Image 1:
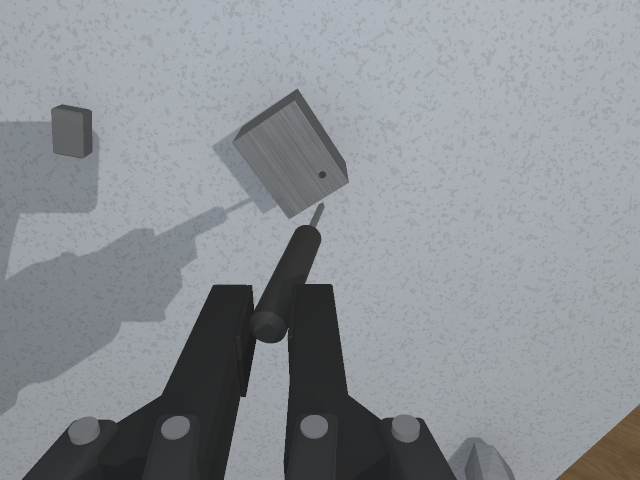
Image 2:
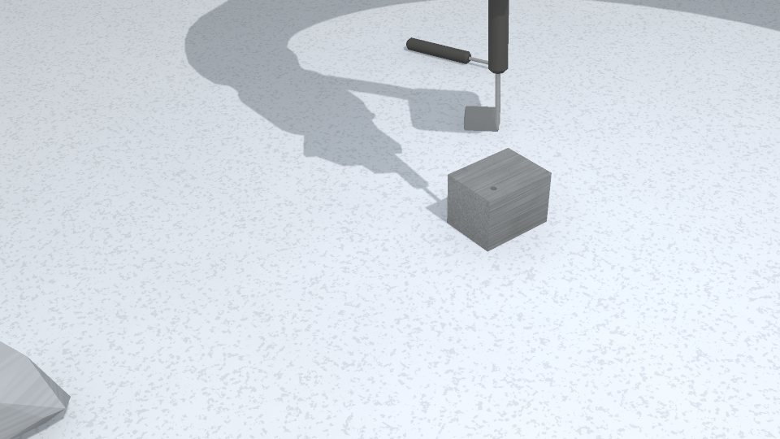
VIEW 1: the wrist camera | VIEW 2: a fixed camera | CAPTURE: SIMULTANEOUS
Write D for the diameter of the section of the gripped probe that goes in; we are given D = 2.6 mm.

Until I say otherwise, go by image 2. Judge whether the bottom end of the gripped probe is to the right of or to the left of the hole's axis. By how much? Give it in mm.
0.3 mm right
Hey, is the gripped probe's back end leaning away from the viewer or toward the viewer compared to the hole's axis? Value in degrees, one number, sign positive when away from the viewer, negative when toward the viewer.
10
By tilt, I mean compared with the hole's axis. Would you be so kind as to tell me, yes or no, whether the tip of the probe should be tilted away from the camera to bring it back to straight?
Yes
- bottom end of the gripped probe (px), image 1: [322, 202]
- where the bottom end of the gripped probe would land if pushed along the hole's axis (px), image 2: [494, 188]
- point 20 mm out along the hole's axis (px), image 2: [495, 156]
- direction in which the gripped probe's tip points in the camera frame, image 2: [0.05, 0.90, 0.43]
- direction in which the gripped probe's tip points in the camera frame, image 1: [0.17, -0.45, 0.88]
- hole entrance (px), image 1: [322, 174]
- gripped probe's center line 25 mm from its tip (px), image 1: [311, 229]
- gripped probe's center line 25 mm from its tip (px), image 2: [497, 82]
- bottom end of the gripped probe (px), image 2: [497, 129]
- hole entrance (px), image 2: [493, 188]
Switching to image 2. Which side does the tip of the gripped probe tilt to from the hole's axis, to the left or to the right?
right
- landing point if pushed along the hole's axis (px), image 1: [322, 174]
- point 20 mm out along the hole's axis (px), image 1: [322, 189]
